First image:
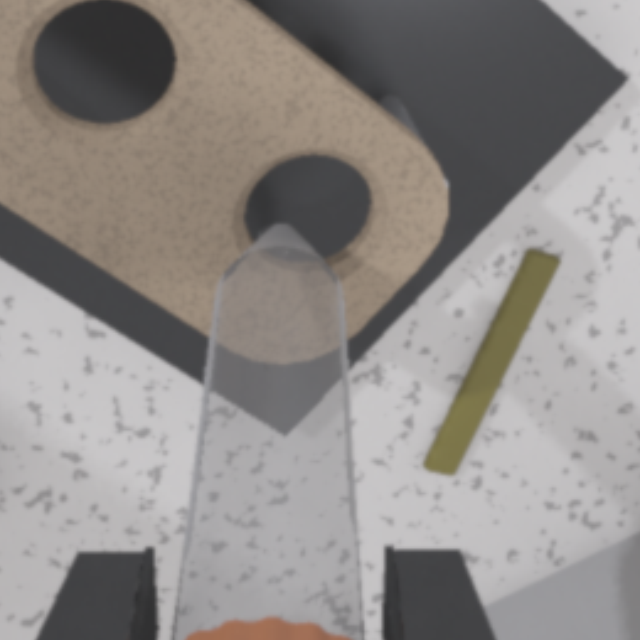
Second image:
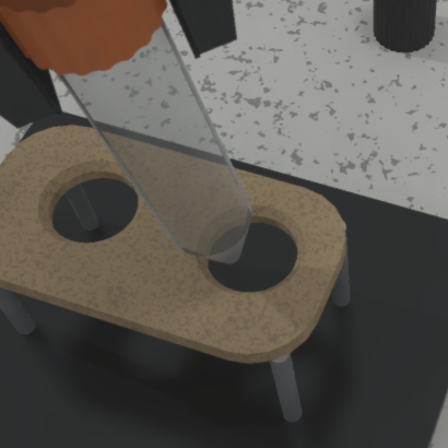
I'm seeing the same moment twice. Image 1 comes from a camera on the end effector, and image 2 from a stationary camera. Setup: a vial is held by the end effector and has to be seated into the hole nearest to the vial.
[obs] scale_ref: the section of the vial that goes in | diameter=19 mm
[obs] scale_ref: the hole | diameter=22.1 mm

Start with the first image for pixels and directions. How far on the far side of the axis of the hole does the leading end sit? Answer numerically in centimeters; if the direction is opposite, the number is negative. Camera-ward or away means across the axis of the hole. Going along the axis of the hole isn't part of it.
0.0

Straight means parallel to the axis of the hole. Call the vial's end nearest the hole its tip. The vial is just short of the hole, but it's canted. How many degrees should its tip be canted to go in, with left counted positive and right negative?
+8°

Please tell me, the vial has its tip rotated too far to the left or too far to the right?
Too far to the right.
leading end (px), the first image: (281, 236)
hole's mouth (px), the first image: (311, 220)
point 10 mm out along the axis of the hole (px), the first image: (321, 252)
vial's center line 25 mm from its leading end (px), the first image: (278, 336)
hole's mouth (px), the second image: (250, 248)
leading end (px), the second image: (230, 255)
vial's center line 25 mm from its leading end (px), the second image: (197, 198)
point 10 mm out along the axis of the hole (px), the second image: (245, 224)
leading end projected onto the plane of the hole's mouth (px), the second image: (231, 259)
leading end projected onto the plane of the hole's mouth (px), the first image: (280, 229)
